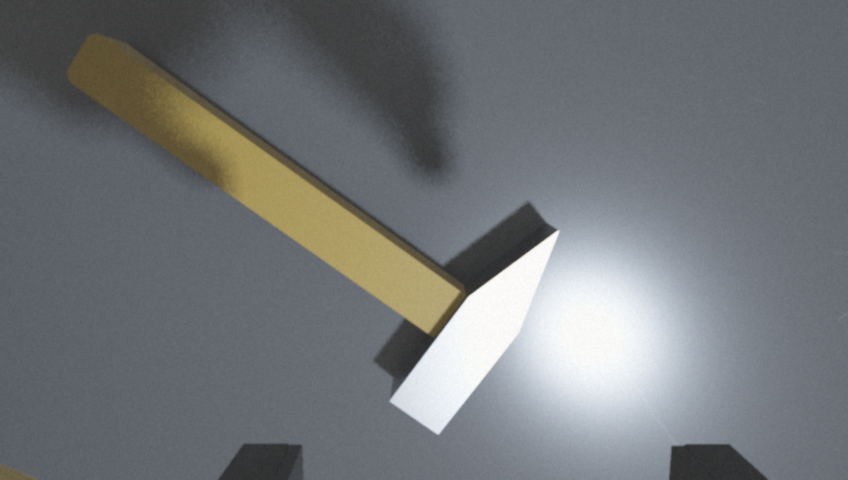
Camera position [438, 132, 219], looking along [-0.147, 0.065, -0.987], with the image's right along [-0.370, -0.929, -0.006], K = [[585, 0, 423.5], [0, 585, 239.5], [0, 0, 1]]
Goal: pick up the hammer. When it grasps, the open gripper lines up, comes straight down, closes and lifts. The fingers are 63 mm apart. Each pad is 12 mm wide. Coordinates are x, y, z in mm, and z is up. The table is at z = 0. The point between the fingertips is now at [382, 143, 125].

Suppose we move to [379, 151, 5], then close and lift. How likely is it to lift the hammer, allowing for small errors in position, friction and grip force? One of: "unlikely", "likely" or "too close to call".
too close to call

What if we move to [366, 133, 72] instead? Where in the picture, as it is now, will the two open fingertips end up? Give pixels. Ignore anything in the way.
[405, 402] and [642, 402]

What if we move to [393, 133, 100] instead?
[352, 346] and [649, 346]

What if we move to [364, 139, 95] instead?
[380, 462] and [655, 462]
